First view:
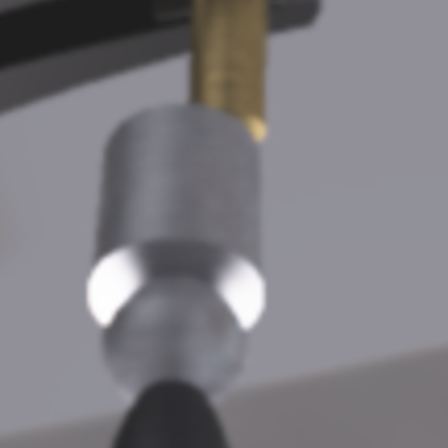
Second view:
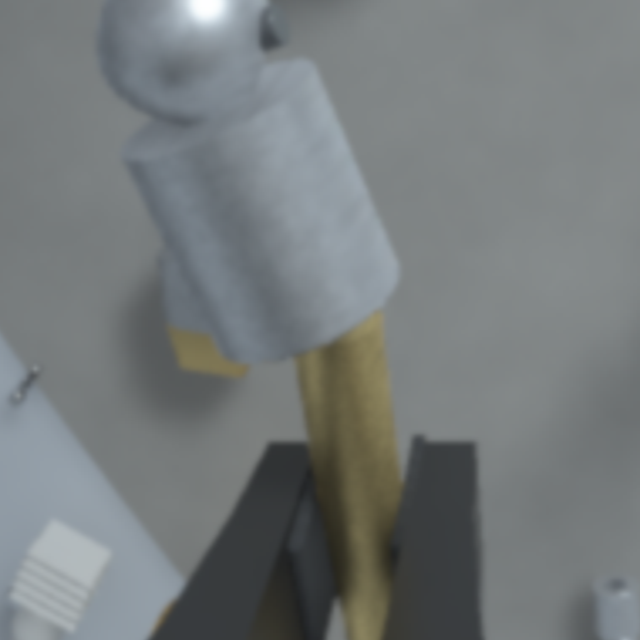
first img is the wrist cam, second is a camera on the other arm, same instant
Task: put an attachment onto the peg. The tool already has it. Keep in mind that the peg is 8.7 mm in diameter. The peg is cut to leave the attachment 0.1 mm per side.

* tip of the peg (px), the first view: (225, 130)
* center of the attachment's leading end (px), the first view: (182, 159)
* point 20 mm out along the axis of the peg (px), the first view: (221, 295)
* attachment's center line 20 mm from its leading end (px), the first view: (176, 298)
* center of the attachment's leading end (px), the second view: (308, 308)
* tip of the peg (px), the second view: (334, 318)
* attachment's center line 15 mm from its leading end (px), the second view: (238, 157)
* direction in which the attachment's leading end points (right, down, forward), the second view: [0.29, 0.77, 0.57]
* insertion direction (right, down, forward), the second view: [0.00, 0.77, 0.64]
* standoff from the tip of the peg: 4.0 mm
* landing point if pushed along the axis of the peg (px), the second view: (314, 346)
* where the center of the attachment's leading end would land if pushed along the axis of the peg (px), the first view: (184, 128)

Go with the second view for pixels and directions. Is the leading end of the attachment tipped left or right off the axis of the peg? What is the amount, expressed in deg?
15 deg right

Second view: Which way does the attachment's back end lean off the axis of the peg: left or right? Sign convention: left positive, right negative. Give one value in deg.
+15

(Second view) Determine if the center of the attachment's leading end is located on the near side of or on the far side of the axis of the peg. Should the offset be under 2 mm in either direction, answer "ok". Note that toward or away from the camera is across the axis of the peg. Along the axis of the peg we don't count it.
near side

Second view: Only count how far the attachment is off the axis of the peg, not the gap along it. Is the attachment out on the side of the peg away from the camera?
No

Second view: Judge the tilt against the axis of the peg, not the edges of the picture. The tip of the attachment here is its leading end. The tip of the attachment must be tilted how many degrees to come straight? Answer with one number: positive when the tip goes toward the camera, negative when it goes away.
-7°

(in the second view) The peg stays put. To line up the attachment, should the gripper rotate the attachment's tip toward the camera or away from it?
Rotate the tip 7° away from the camera.
